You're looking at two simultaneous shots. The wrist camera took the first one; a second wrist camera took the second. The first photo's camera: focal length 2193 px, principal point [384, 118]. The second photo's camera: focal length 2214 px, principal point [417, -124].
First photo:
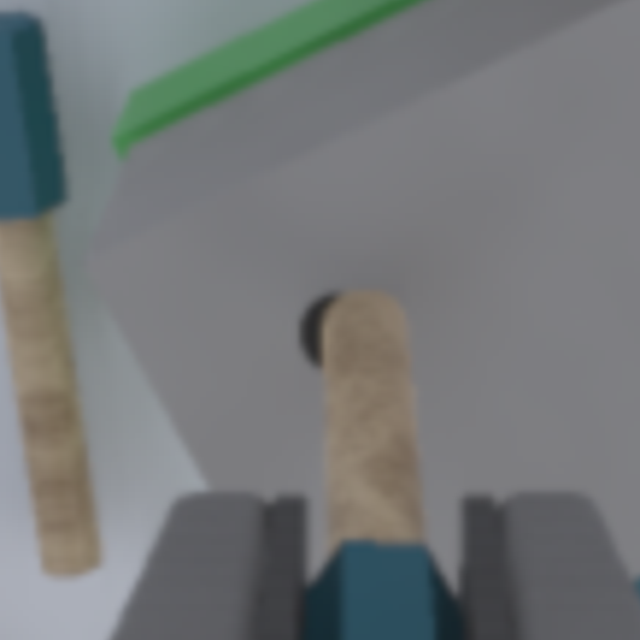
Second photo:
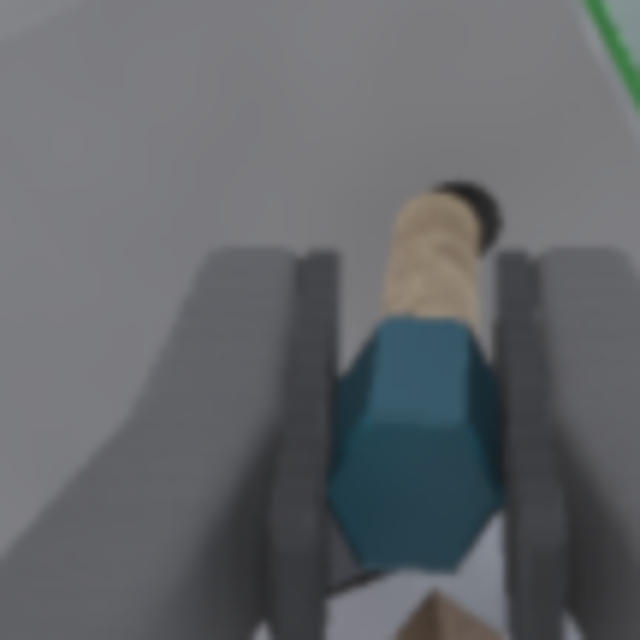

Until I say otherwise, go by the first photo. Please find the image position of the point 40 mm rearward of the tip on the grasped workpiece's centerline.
[380, 612]

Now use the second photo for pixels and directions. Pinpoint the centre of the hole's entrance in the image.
[459, 222]

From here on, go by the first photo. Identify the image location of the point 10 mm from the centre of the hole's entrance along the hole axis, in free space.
[339, 382]

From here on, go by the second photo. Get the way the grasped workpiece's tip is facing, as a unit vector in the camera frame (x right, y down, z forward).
[0.03, -0.08, 1.00]

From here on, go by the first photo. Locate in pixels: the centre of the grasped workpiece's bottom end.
[365, 327]

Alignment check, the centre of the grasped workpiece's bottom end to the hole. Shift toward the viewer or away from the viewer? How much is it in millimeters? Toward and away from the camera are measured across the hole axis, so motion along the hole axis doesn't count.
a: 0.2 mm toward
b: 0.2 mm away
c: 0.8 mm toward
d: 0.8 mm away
d

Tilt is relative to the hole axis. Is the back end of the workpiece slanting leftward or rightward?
It slants rightward.

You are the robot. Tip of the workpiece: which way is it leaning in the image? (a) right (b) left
b

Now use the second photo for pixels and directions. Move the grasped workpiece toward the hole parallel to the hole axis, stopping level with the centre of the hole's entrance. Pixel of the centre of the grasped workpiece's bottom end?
[436, 230]

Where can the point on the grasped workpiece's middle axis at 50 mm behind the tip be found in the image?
[416, 447]

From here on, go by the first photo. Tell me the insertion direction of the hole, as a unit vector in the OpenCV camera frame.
[0.00, -0.26, 0.96]

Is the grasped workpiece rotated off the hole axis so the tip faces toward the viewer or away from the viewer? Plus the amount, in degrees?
toward, 5°

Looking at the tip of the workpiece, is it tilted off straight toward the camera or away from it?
Toward

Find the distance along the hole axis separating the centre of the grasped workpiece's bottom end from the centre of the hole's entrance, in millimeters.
0.4 mm

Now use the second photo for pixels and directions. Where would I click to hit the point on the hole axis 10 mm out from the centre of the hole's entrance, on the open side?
[461, 265]

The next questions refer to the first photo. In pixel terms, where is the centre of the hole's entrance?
[342, 333]

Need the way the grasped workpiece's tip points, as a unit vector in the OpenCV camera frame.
[-0.03, -0.34, 0.94]

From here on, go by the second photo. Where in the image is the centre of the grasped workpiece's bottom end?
[436, 232]

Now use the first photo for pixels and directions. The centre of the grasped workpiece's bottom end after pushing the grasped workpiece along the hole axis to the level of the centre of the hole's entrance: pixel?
[365, 325]

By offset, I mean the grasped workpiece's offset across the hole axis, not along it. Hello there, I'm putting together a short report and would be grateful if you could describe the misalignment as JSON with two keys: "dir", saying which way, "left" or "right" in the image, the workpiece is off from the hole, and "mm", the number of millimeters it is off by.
{"dir": "right", "mm": 1.8}

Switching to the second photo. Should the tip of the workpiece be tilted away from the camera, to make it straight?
No

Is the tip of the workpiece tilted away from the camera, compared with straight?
Yes
